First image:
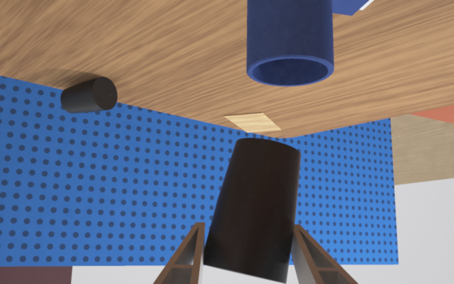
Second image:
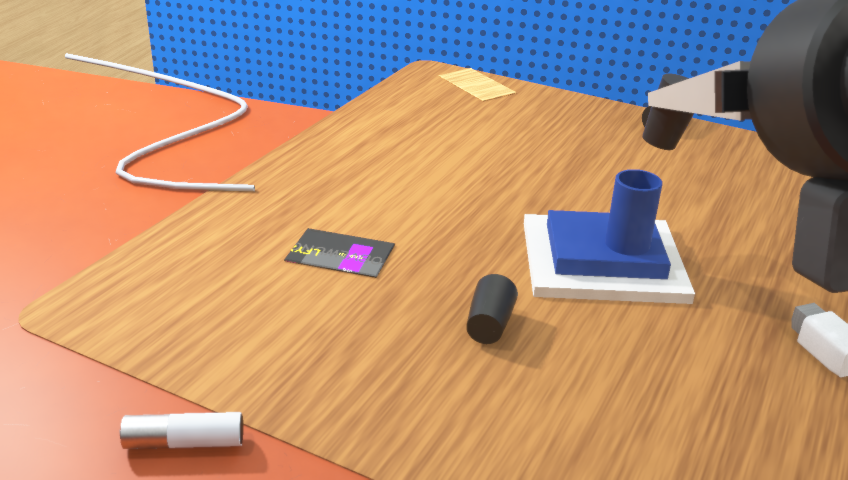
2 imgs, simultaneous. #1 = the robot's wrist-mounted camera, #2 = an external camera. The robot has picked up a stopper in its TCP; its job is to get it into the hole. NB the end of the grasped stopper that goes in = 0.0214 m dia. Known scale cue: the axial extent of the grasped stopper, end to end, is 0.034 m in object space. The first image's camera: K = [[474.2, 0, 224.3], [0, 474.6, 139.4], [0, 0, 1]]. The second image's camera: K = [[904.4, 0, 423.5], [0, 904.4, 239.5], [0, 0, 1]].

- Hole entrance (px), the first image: [289, 72]
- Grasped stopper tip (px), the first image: [268, 149]
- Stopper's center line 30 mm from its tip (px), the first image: [246, 257]
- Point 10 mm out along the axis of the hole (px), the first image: [290, 105]
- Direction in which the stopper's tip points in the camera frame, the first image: [0.22, -0.94, 0.27]
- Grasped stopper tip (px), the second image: [658, 141]
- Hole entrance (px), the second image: [639, 179]
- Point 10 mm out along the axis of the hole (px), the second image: [642, 163]
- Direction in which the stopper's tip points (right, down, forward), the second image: [-0.24, 0.82, 0.52]
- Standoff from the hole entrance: 23.2 mm
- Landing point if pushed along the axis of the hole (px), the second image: [651, 180]
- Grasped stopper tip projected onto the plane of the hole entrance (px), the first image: [268, 70]
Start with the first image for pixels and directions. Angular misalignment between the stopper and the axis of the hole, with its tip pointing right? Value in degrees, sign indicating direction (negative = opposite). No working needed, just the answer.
+10.9
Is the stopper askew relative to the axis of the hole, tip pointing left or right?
Right
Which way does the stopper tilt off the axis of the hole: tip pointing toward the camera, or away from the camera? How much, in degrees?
Away, 4.8°
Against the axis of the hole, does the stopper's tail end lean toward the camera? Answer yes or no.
Yes
